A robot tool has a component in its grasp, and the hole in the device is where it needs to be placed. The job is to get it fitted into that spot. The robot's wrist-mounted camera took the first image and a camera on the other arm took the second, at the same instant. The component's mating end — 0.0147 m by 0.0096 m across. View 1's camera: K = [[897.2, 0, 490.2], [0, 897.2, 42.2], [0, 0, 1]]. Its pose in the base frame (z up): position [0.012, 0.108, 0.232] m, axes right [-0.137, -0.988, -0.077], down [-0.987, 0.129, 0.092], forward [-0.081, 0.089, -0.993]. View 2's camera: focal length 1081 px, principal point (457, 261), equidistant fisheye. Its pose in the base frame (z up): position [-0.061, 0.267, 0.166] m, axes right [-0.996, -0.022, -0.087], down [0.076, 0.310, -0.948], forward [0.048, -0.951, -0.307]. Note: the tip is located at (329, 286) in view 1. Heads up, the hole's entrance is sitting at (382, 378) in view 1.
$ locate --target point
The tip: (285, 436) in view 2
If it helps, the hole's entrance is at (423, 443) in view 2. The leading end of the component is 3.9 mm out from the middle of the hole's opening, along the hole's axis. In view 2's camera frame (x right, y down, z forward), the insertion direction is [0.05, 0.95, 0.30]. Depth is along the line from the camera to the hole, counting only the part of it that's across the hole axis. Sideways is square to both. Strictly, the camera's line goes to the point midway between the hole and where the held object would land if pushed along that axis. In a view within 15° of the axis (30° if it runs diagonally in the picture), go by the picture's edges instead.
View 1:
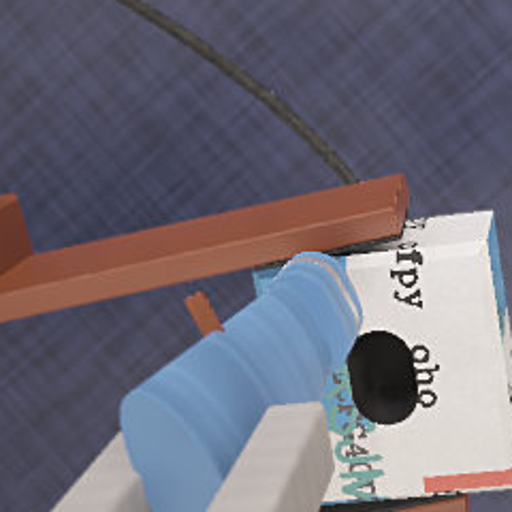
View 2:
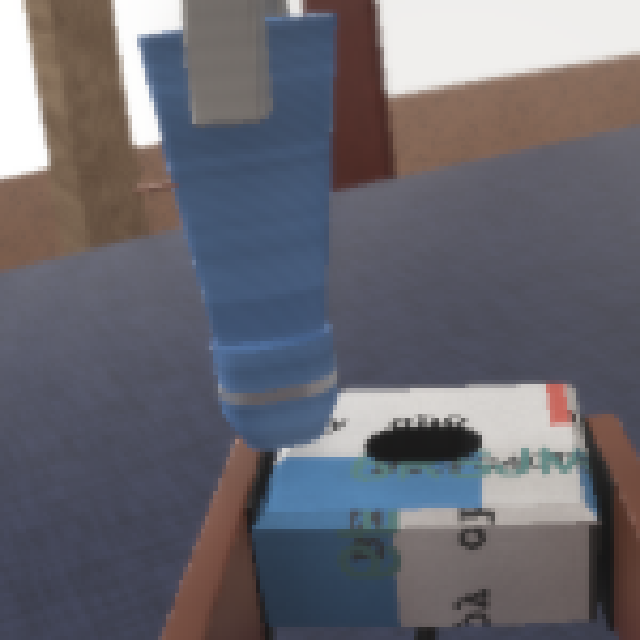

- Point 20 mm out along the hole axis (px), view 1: (354, 453)
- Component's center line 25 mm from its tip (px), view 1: (278, 367)
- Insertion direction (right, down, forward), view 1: [0.07, -0.13, 0.99]
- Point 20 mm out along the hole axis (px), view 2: (412, 298)
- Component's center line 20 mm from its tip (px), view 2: (265, 285)
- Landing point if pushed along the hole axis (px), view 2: (288, 463)
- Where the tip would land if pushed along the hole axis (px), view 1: (335, 276)

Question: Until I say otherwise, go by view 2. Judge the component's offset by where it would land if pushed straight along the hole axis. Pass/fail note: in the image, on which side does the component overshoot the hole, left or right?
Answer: Left

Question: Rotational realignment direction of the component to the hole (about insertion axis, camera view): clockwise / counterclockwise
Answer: clockwise

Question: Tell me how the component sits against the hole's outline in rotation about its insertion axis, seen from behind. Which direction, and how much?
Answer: Counterclockwise, 20 degrees

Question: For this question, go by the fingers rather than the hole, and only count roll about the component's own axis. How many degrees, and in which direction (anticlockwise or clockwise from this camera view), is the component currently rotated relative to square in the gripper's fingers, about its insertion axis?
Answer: 20°, anticlockwise

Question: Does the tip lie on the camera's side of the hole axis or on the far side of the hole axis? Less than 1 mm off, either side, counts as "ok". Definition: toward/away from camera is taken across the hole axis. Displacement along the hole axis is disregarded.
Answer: Camera's side

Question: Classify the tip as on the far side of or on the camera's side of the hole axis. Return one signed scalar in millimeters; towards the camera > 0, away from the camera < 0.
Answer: 2.0

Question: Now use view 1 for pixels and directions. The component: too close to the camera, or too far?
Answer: Too close

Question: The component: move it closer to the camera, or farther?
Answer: Farther

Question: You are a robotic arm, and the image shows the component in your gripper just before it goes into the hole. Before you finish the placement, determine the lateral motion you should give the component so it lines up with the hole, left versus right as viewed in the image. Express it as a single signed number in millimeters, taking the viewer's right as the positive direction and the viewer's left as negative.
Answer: +13.2 mm

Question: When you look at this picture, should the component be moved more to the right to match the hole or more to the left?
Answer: right
